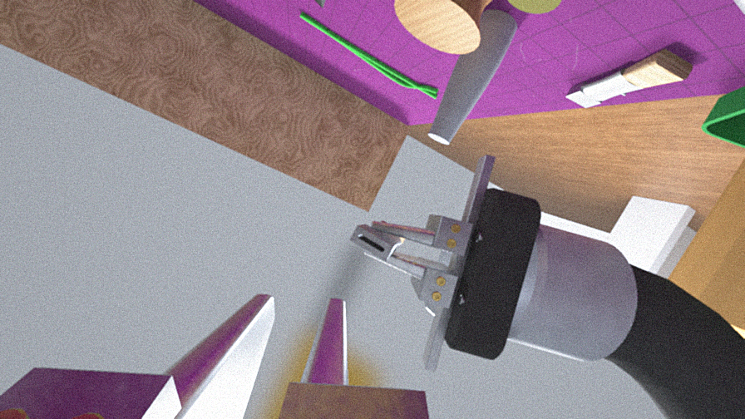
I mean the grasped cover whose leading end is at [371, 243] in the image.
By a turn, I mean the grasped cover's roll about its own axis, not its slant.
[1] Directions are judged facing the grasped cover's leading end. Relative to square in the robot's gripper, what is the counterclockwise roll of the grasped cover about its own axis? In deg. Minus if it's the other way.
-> -14

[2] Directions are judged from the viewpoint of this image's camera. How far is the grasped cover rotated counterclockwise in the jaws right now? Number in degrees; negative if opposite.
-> -14

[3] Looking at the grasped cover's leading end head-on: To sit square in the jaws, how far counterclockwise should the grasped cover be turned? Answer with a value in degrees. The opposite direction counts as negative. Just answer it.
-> 14

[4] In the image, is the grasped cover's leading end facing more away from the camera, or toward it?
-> toward

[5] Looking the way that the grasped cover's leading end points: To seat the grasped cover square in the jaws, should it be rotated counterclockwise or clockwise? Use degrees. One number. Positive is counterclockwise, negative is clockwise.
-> -14
